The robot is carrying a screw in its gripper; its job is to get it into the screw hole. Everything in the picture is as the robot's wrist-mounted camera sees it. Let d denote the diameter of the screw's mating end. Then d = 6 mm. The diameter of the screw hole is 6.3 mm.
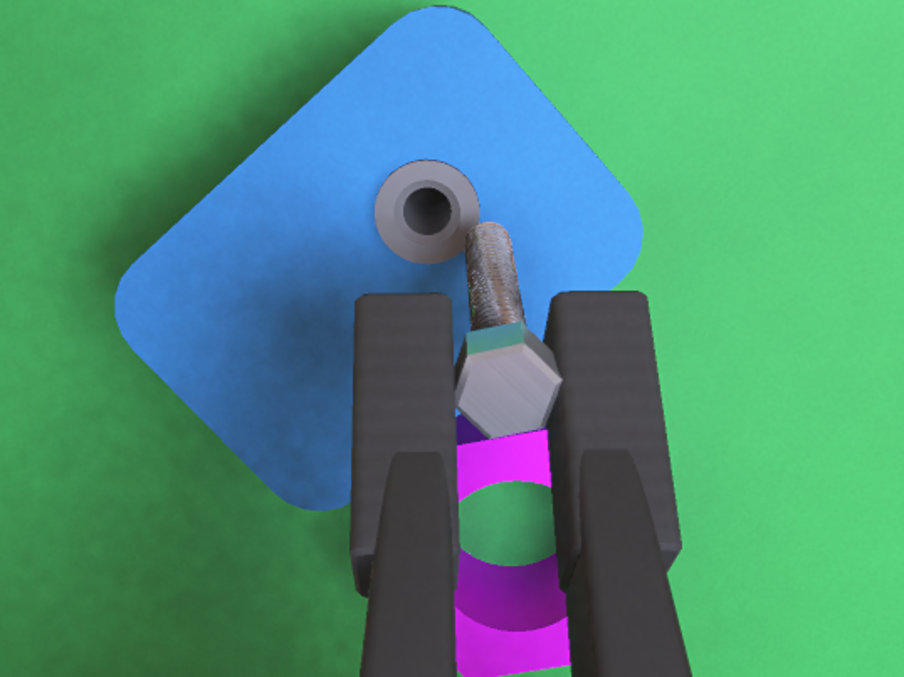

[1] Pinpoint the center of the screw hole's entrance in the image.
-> (427, 213)
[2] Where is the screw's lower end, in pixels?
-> (487, 242)
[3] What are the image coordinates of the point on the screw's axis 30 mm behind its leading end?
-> (501, 353)
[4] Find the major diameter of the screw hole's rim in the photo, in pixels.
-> 49 px
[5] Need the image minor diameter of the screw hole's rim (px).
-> 48 px
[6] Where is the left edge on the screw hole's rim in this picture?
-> (402, 212)
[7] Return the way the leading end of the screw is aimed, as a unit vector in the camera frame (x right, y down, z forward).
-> [0.01, -0.40, 0.92]
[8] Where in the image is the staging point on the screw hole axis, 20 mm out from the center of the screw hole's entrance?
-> (421, 246)
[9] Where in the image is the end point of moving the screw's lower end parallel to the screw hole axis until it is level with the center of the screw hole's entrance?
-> (486, 234)
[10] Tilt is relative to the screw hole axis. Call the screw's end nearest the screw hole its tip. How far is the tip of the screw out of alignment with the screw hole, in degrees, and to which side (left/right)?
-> 2 degrees, left
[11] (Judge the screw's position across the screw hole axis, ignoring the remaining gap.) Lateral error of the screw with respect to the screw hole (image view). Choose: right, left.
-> Right
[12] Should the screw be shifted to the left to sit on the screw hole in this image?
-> Yes
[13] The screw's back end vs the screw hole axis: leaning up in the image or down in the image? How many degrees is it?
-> down, 10°
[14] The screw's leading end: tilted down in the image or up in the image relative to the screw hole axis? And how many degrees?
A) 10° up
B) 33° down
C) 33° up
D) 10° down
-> A
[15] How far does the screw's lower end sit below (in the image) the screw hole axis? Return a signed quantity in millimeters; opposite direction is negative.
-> 3
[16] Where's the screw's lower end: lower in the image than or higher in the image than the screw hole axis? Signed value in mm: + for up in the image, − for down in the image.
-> -3
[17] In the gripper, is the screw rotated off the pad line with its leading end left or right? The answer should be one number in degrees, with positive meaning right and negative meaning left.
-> 1
